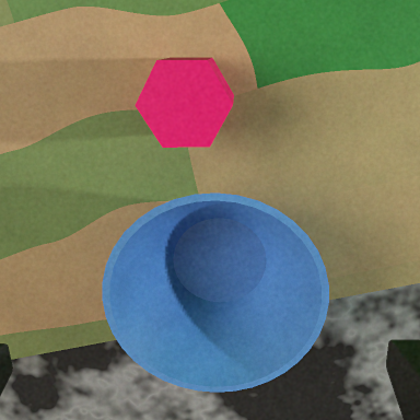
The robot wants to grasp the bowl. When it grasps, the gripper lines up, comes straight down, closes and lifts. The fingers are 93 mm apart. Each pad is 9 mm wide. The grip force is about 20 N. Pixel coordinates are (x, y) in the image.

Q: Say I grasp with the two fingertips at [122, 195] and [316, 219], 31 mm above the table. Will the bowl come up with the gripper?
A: No.
